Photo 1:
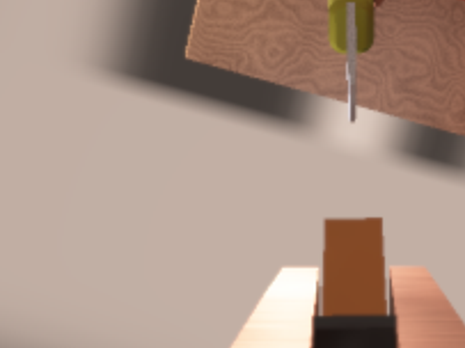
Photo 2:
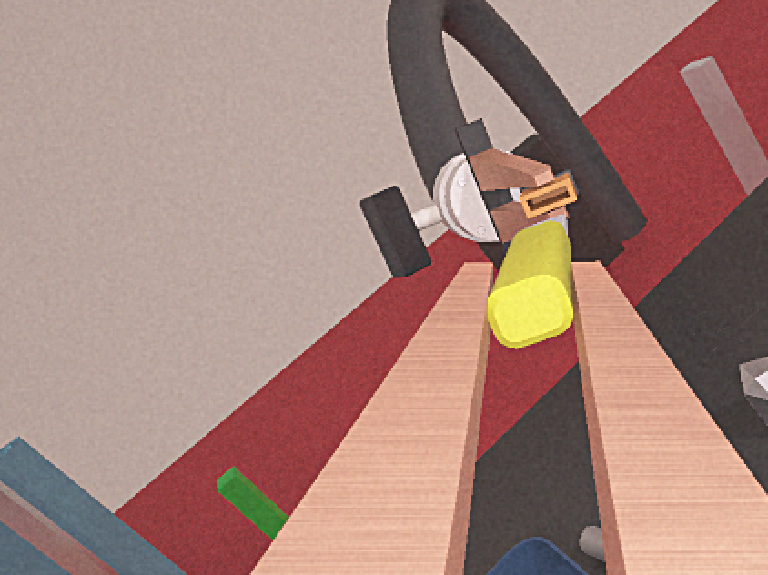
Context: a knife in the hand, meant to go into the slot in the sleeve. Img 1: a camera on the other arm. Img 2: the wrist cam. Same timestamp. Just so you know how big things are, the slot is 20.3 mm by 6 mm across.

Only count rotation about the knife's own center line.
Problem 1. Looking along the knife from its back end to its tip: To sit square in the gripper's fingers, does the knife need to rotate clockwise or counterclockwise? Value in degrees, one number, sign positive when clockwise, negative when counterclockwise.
21
